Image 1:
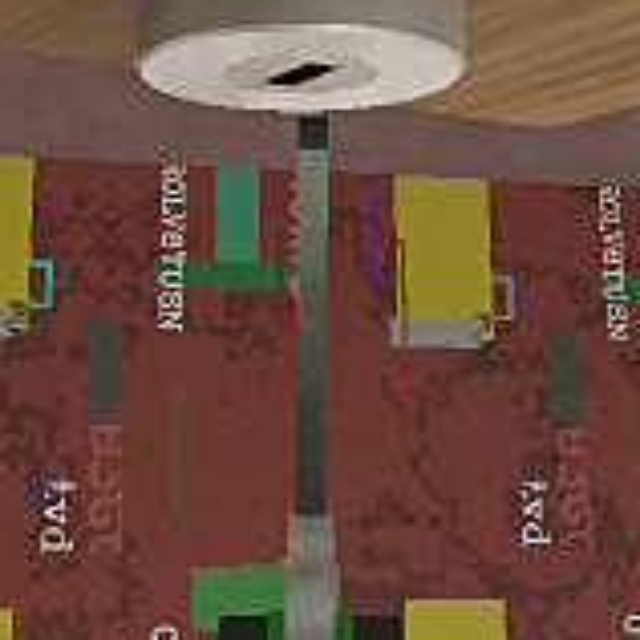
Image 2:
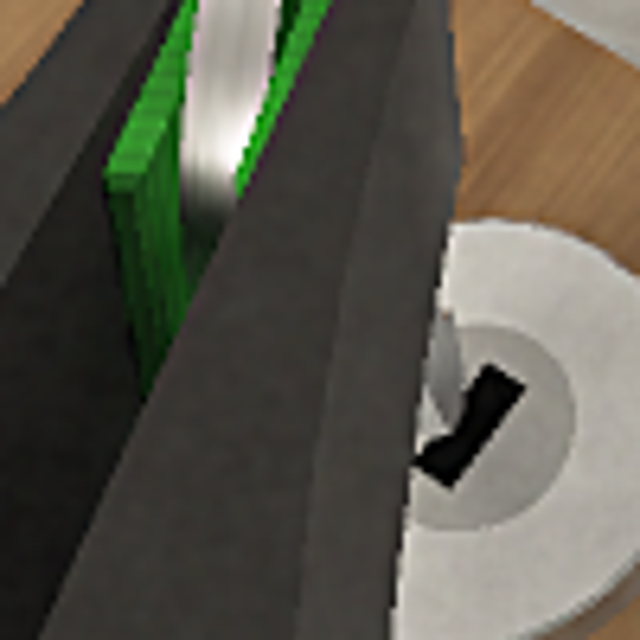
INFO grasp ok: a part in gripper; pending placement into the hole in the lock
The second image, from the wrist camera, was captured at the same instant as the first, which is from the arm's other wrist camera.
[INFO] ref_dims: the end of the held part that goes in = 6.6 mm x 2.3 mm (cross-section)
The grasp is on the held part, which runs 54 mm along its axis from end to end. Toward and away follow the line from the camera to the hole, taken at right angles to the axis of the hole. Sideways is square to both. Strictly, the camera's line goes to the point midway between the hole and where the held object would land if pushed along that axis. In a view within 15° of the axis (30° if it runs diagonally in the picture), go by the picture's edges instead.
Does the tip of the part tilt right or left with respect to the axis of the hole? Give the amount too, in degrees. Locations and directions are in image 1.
Right, 1 degree
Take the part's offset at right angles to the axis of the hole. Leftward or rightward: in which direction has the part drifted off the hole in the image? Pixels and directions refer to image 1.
Rightward
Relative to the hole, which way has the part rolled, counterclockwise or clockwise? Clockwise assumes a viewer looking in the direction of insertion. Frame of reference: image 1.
Counterclockwise
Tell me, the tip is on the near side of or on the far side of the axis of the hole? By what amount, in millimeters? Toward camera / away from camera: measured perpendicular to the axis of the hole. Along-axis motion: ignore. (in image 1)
Far side, 1 mm
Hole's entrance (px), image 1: (300, 74)
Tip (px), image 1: (312, 120)
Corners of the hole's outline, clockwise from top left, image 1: (260, 81), (310, 61), (342, 67), (292, 86)
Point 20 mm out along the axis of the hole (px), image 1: (301, 327)
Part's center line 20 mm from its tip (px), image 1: (311, 376)
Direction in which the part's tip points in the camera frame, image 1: [0.01, -0.96, 0.29]
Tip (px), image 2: (444, 395)
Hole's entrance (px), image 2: (469, 426)
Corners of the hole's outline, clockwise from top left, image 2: (487, 361), (527, 387), (450, 492), (409, 464)
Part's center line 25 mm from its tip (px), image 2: (367, 248)
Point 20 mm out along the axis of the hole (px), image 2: (408, 324)
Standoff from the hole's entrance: 4 mm
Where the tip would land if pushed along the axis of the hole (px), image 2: (454, 412)
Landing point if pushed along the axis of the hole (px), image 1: (312, 76)
